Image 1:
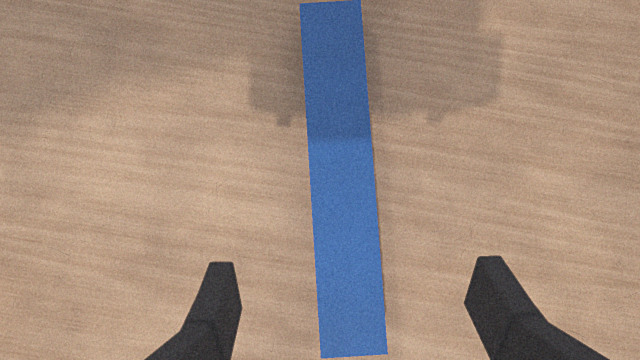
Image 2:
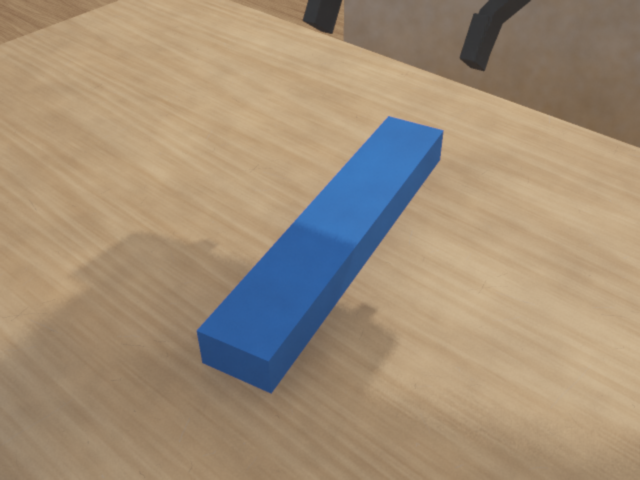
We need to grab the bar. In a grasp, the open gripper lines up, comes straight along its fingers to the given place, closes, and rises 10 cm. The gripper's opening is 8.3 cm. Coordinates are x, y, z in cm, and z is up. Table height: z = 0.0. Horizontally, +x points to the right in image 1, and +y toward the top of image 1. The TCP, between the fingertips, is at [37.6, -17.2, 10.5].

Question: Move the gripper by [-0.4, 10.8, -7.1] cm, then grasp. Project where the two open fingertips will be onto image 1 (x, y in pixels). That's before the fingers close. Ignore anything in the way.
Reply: [264, 74] and [402, 71]

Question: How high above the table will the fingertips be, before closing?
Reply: 3.4 cm

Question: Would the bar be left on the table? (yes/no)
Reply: yes

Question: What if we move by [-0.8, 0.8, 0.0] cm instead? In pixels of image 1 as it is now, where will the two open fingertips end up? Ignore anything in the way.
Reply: [216, 262] and [445, 257]

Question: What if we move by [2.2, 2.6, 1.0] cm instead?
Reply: [297, 214] and [545, 209]
